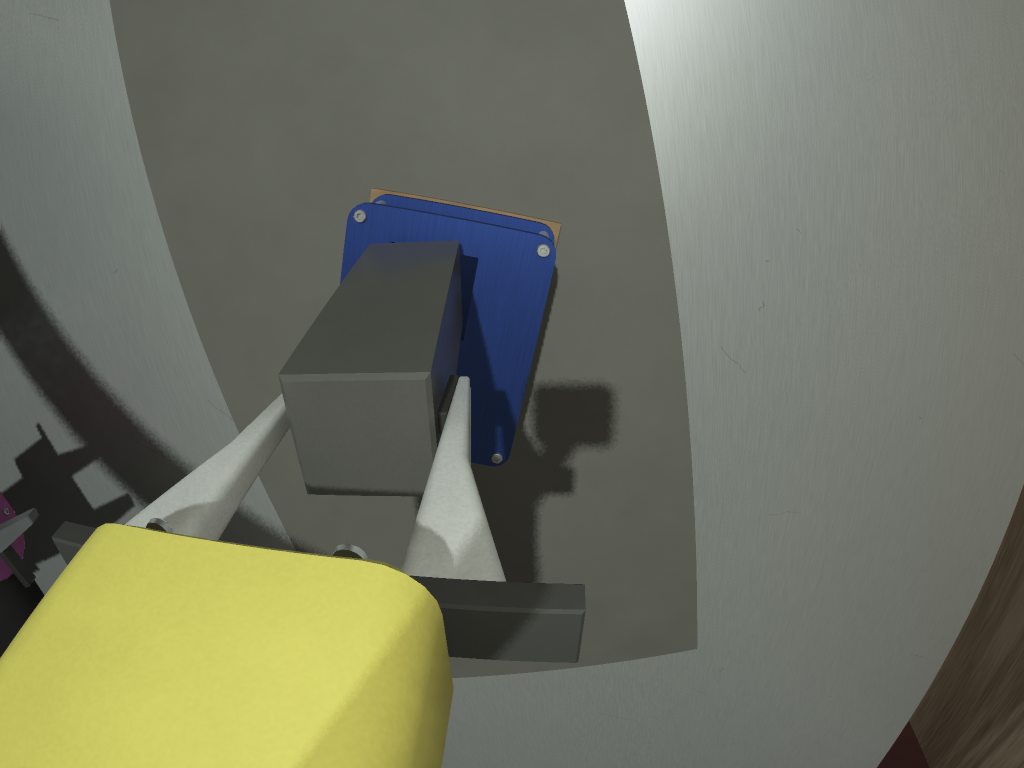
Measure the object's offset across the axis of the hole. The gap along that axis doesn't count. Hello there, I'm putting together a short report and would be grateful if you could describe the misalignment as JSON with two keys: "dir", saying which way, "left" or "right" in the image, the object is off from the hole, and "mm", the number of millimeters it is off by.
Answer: {"dir": "left", "mm": 3.5}

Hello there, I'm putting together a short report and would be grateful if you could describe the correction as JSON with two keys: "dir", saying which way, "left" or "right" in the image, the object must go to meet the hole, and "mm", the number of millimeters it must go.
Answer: {"dir": "right", "mm": 3.5}

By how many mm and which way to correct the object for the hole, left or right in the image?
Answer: 3.5 mm right

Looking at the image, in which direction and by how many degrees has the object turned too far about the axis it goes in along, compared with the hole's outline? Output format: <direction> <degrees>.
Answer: counterclockwise 11

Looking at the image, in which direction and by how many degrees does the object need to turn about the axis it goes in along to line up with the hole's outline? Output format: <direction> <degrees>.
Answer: clockwise 11

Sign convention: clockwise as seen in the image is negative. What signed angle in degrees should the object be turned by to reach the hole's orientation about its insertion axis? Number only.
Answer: -11

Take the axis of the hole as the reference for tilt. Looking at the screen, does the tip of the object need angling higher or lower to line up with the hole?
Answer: Lower

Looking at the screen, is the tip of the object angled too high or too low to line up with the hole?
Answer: Too high

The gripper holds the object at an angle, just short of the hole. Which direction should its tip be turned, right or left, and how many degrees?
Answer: Right, 4 degrees

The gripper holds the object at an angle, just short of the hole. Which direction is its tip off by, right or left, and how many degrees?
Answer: Left, 4 degrees

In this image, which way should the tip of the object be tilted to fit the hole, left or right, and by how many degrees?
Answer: Right, 4 degrees

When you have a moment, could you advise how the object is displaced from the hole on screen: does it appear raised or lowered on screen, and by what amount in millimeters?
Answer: Raised, 4.3 mm
